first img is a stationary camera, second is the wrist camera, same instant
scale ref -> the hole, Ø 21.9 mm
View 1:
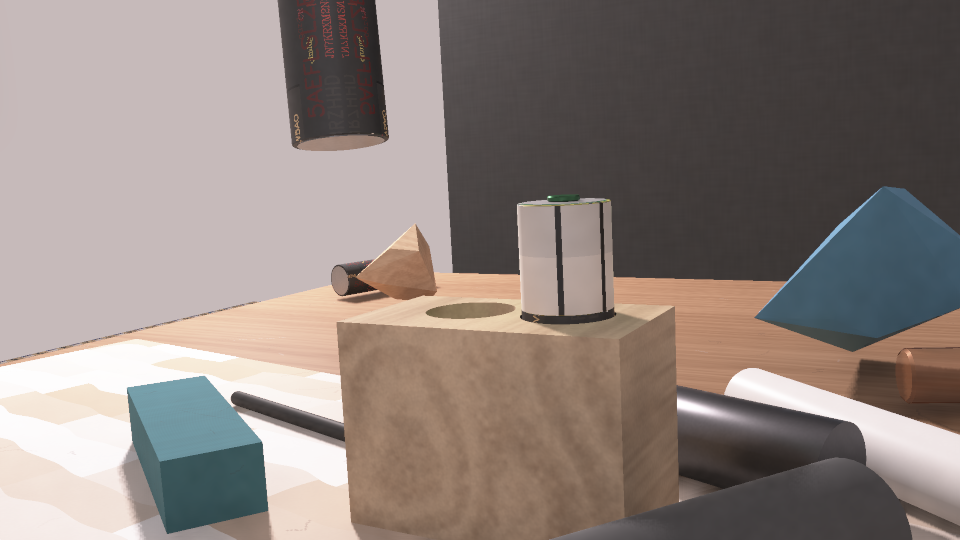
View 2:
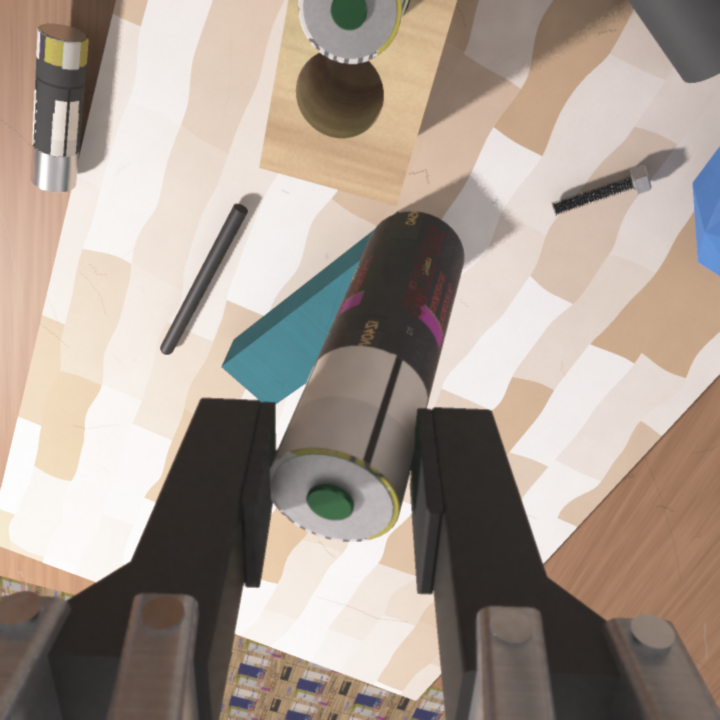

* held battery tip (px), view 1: (341, 143)
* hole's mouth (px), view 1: (470, 310)
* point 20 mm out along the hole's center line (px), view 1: (466, 227)
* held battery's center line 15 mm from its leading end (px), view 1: (334, 75)
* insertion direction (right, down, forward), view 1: [0.05, 0.99, 0.13]
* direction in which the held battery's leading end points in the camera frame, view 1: [0.10, 1.00, -0.01]
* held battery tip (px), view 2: (416, 253)
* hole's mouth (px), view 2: (339, 94)
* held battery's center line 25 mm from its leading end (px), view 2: (392, 322)
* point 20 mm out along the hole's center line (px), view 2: (327, 121)
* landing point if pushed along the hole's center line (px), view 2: (426, 179)
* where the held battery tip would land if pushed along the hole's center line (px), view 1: (354, 328)
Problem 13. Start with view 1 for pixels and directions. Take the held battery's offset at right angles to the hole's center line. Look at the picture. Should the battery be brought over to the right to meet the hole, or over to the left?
right
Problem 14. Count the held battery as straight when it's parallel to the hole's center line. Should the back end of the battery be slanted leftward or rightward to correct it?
It should be slanted rightward.
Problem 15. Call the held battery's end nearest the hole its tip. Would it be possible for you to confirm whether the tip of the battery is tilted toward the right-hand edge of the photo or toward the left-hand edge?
It is tilted toward the right-hand edge.
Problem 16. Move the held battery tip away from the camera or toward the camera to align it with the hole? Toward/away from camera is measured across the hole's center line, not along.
away
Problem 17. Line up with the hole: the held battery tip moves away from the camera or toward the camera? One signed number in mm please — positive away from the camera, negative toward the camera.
+13.6
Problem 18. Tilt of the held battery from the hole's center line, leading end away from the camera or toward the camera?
toward
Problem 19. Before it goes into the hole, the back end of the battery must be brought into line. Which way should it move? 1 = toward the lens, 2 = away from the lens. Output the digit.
1
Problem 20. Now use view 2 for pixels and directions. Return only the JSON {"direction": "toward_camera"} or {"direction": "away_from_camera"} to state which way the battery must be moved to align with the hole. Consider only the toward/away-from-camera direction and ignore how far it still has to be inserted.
{"direction": "toward_camera"}
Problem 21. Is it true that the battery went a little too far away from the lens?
Yes
